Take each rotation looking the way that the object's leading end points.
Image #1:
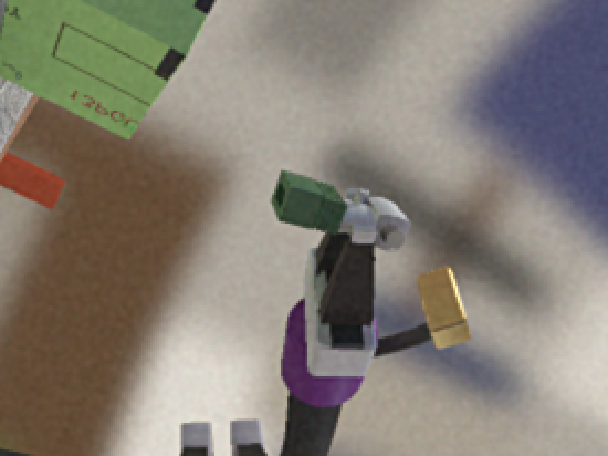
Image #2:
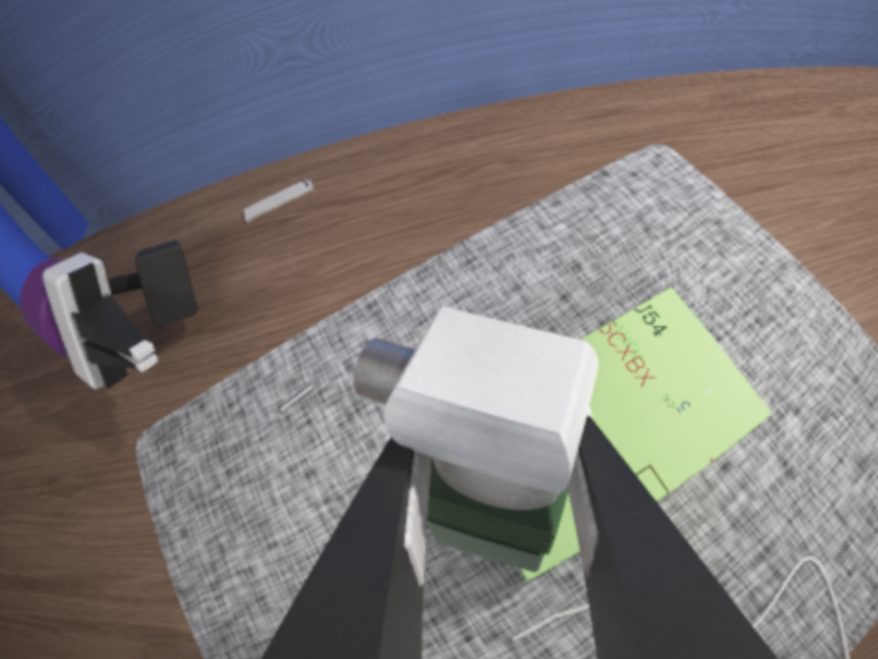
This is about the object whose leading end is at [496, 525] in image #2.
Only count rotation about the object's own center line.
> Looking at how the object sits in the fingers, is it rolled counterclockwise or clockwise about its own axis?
Clockwise
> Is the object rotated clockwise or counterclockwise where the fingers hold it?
Clockwise
